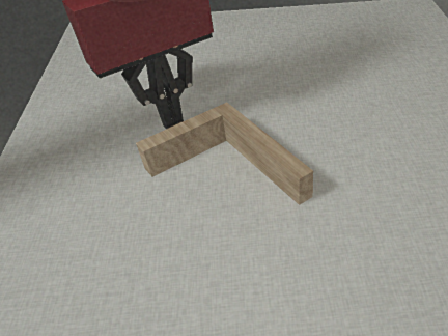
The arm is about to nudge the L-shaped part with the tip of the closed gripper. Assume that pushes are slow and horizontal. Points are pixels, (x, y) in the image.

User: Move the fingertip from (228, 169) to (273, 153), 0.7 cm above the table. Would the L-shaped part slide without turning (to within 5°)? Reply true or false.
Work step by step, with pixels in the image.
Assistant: In the image, it goes mostly right.
The center of mass is at (230, 146). Projected to the push's height, it's at (231, 154).
The push's line passes below the center of mass.
Pushing right, below the center of mass, turns it counterclockwise.
Answer: false
